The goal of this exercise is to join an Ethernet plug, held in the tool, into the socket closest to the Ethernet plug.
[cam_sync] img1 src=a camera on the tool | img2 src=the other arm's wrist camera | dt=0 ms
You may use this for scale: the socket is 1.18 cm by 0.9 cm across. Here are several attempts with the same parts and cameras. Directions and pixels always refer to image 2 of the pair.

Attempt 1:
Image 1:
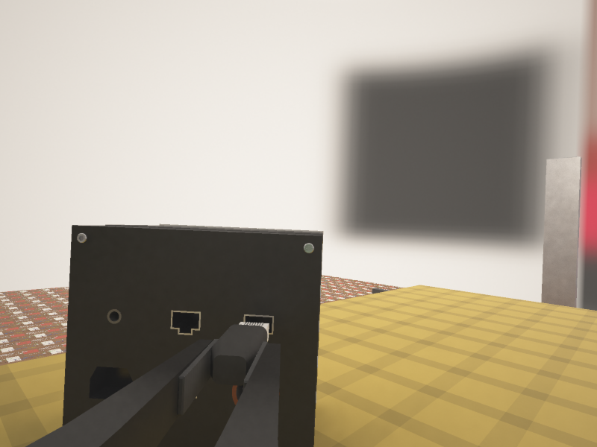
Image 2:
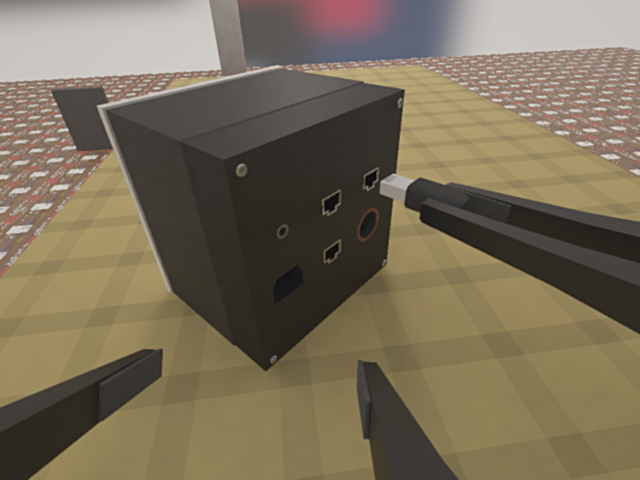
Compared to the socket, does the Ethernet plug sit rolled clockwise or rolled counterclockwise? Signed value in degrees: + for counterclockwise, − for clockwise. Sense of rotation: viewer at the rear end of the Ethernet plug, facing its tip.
0
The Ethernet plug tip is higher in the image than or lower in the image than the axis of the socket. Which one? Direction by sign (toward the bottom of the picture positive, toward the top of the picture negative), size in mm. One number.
0.0
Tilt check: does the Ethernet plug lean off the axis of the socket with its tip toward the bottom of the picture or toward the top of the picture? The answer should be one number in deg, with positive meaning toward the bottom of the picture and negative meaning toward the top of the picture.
0
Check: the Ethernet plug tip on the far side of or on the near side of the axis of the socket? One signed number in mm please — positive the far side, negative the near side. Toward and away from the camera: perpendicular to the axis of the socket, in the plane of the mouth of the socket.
0.0
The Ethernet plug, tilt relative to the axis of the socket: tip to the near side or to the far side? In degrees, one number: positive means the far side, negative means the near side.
0
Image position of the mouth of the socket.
[371, 178]
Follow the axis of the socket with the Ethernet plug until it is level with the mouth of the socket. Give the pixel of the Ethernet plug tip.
[371, 178]

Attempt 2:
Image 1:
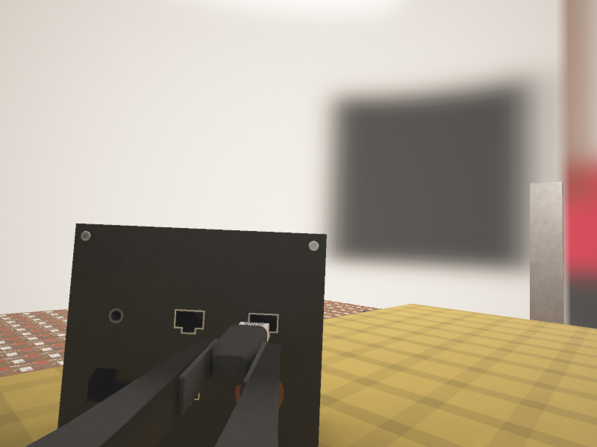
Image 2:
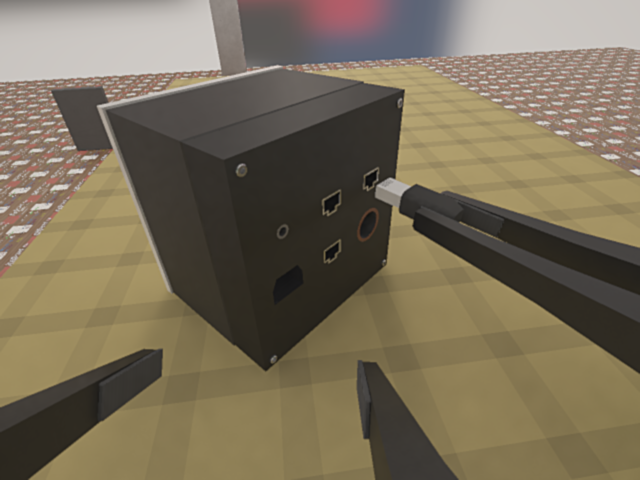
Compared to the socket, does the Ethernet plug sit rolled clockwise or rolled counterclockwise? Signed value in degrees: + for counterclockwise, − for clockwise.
0
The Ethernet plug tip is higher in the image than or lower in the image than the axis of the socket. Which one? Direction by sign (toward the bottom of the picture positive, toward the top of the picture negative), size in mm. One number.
2.5
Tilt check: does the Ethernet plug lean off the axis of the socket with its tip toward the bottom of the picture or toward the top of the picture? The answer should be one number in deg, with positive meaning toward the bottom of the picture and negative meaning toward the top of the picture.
-4
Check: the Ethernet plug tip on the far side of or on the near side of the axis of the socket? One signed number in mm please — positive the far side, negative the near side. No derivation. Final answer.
-1.2
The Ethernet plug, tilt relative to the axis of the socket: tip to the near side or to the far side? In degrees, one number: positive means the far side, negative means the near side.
-1
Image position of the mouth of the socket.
[371, 178]
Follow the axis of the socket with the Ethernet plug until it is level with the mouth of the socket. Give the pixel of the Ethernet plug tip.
[368, 182]
